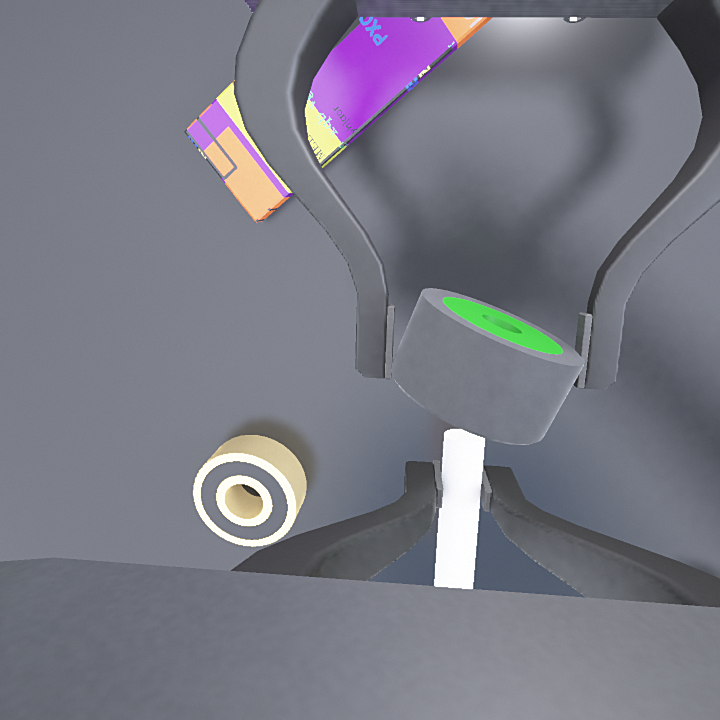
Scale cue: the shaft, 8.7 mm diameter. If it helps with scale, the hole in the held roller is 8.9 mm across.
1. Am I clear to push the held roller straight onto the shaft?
Not yet. Tilt the held roller's tail end 20° left and 6° farther from the camera, pivoting on its leading end. Move the held roller 3.5 mm closer to the camera. Then slide it straight on.
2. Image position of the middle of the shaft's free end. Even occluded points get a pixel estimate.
[464, 435]
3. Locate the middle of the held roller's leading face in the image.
[465, 399]
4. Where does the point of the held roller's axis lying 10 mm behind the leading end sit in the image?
[484, 359]
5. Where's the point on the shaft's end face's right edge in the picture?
[484, 437]
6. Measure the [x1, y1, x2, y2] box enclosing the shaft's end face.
[444, 428, 485, 441]
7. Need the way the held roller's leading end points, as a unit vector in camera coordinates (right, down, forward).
[-0.35, 0.87, 0.34]
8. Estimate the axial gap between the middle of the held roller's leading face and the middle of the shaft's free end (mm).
7.1
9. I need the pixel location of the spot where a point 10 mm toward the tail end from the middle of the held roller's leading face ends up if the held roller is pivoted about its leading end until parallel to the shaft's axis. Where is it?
[468, 354]
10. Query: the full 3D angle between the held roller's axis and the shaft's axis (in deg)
21
